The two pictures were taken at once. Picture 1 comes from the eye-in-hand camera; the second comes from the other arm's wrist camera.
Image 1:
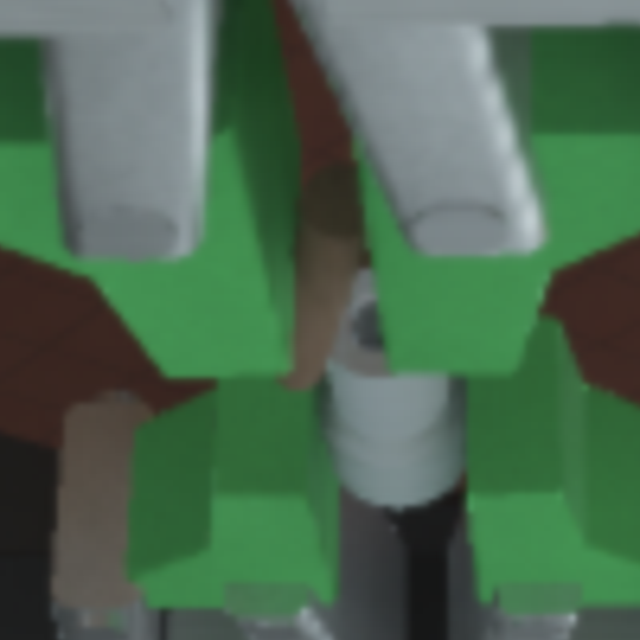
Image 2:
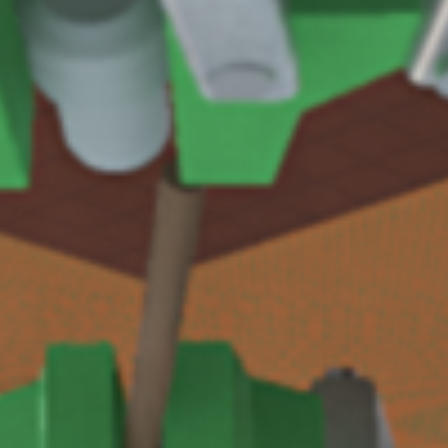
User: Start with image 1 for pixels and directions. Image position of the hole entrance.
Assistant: [381, 321]
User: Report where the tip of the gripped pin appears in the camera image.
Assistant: [298, 363]
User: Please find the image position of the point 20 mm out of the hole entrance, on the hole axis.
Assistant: [360, 189]
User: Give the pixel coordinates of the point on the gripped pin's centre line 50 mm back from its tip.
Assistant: [339, 209]
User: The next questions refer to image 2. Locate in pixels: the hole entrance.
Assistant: [117, 122]
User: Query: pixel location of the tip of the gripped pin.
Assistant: [184, 174]
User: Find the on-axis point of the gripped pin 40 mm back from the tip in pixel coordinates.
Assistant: [145, 419]
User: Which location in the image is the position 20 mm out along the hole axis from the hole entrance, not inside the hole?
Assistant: [134, 214]
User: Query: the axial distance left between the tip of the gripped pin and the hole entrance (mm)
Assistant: 1.8 mm
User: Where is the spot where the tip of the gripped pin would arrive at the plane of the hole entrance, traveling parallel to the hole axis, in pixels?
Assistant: [183, 165]
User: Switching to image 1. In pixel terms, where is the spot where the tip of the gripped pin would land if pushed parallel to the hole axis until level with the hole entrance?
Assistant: [301, 373]
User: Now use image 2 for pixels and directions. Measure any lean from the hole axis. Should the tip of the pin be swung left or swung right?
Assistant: It should be swung left.
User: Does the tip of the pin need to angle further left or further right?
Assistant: Further left
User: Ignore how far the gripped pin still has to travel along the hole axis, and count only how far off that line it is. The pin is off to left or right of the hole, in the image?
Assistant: Right
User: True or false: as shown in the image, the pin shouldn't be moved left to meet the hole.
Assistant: False
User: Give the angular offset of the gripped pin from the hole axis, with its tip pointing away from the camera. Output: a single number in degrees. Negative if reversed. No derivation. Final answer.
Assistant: 14
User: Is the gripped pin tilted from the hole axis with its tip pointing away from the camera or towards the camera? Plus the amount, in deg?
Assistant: away, 14°
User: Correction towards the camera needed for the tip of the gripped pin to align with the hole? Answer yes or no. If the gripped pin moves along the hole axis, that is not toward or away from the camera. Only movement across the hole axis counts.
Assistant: no
